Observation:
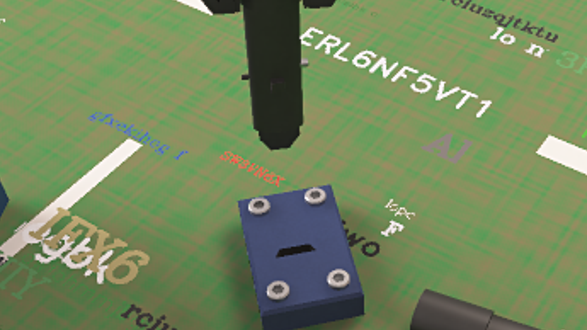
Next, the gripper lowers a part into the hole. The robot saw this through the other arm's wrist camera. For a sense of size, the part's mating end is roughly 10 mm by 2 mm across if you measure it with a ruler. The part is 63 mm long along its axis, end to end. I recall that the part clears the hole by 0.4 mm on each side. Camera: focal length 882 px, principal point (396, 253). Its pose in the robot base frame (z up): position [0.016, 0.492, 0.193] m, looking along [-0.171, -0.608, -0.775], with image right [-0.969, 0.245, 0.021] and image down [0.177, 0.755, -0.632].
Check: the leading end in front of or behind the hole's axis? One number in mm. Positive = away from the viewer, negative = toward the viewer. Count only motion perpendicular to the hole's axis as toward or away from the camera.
10
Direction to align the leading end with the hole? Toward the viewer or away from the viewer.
toward
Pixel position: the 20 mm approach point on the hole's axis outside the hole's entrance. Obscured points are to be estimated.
(289, 199)
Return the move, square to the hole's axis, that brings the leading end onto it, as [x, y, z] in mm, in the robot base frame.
[-0.2, 9.7, 0.0]
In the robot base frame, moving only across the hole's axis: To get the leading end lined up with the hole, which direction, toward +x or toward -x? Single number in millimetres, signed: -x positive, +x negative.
0
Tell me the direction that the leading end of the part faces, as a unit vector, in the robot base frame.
[0.03, -0.03, -1.00]
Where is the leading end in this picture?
(279, 147)
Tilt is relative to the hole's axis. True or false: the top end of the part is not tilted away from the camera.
True
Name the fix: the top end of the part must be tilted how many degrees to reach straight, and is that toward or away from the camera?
2 degrees away from the camera
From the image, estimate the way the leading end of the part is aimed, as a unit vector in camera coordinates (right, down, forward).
[-0.06, 0.61, 0.79]
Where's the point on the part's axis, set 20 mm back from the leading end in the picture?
(276, 87)
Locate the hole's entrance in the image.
(295, 250)
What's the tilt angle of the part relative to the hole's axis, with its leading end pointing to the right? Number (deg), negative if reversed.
-2
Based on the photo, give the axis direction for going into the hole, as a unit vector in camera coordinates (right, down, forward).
[-0.02, 0.63, 0.78]
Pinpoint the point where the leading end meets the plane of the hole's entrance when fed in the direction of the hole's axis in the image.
(288, 223)
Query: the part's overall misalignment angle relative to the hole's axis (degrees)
3
